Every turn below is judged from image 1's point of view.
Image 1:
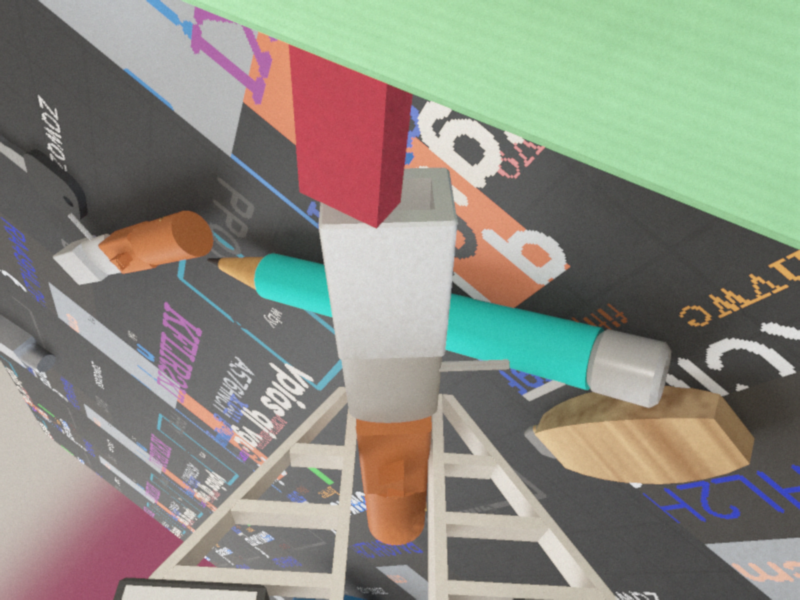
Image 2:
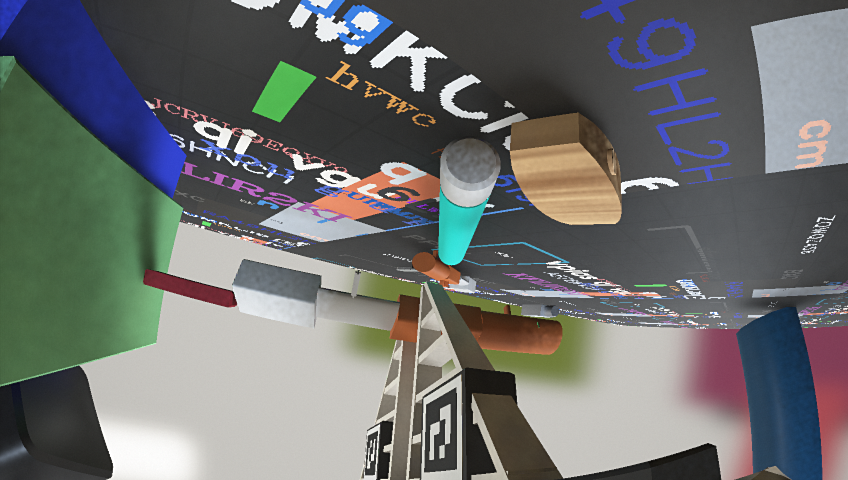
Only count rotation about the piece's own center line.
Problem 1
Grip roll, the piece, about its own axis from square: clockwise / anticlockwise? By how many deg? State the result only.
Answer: 3.6 deg anticlockwise
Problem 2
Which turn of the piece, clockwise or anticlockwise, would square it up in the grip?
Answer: Clockwise
